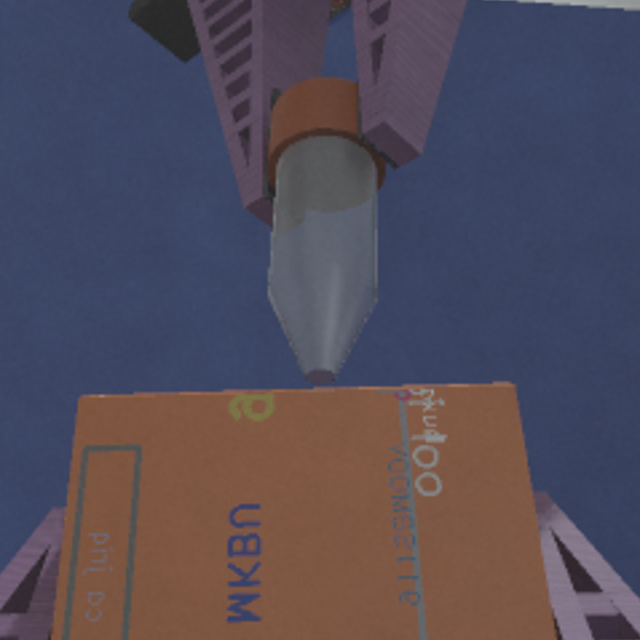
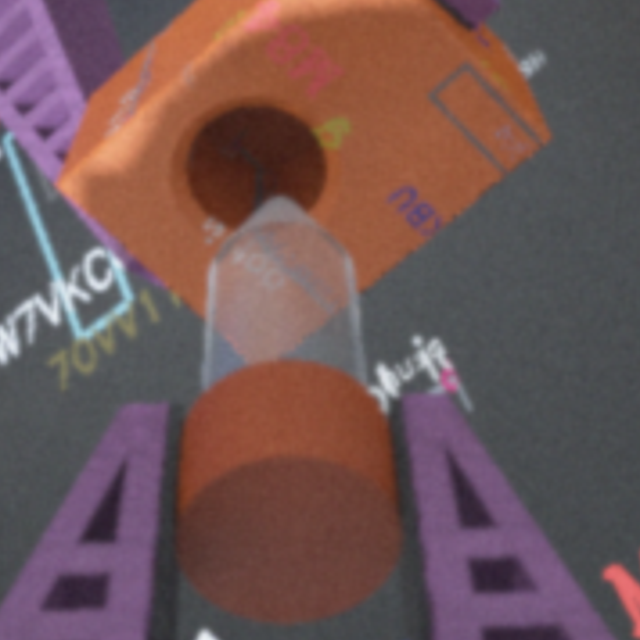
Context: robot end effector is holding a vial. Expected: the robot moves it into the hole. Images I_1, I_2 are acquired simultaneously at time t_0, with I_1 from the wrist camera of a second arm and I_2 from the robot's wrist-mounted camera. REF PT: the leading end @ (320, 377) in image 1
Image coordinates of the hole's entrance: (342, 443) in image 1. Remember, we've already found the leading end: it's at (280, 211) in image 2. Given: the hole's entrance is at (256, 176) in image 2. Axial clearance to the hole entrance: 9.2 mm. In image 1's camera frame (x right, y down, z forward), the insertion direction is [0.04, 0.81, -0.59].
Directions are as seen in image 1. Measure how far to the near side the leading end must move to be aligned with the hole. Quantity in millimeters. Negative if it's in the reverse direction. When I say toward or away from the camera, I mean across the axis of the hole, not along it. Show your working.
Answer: Image 1: leading end at (320, 377), hole at (342, 443)
Image 2: leading end at (280, 211), hole at (256, 176)
Let g be the gap along the axis, d the offset away from image 1's camera, and s the offset to the right in image 1
s ≈ -2.2 mm
In image 1 it looks 7.8 mm out along the axis: 0.92 g - 0.4 d = 7.8
In image 2 it looks 3.5 mm out along the axis: 0.41 g + 0.64 d + 0.65 s = 3.5
Solving: g = 9.3 mm, d = 1.8 mm
=> +1.8

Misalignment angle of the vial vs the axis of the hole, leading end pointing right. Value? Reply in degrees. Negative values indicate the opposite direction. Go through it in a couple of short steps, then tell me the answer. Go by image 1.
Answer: Leading end at (320, 377)
30 mm back along its center line: (325, 193)
If it were straight, that would be at (312, 178)
The difference has a component of 12.6 px right
At about 7.34 px/mm, that's 12.6 / 7.34 = 1.7 mm
Its back end leans asin(1.7 / 30) = 3° that way, so its leading end points left
=> -3

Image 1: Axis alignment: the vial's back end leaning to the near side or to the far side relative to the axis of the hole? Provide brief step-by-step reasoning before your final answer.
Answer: Leading end at (320, 377)
30 mm back along its center line: (325, 193)
If it were straight, that would be at (312, 178)
The difference has a component of 14.3 px to the far side
At about 4.52 px/mm, that's 14.3 / 4.52 = 3.2 mm
Its back end leans asin(3.2 / 30) = 6° that way, so its leading end points to the near side
=> Far side
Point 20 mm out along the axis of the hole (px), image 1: (334, 291)
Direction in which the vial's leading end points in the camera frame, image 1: [-0.02, 0.74, -0.67]
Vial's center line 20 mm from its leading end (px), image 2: (283, 331)
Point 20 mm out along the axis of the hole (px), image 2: (250, 262)
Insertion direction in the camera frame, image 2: [-0.02, -0.33, 0.94]
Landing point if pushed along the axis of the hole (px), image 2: (281, 174)
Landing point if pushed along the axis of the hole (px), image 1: (323, 450)
